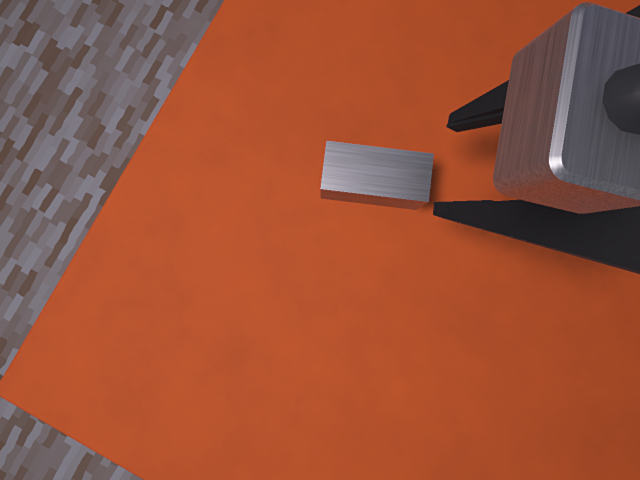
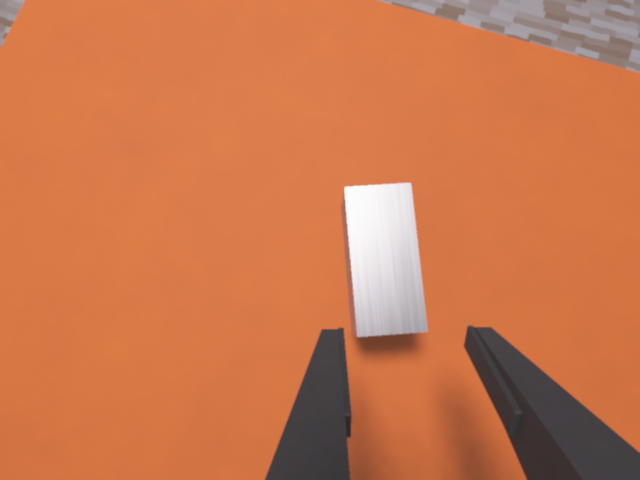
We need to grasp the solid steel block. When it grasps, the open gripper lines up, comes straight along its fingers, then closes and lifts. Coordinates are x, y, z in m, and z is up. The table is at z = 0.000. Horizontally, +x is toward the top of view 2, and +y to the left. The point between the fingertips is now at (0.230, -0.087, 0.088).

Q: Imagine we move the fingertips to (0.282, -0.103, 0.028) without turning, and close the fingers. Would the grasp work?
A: No.

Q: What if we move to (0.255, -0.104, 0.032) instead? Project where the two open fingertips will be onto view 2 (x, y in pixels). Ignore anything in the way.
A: (369, 281) and (455, 280)

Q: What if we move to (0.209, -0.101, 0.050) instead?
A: (368, 377) and (466, 376)

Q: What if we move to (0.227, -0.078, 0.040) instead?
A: (320, 336) and (412, 334)

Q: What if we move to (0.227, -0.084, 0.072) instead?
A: (333, 342) and (442, 341)

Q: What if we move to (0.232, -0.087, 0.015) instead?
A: (336, 323) and (417, 322)

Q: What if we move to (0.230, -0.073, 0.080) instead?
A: (307, 337) and (423, 335)

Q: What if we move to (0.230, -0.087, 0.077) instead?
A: (341, 334) and (454, 333)
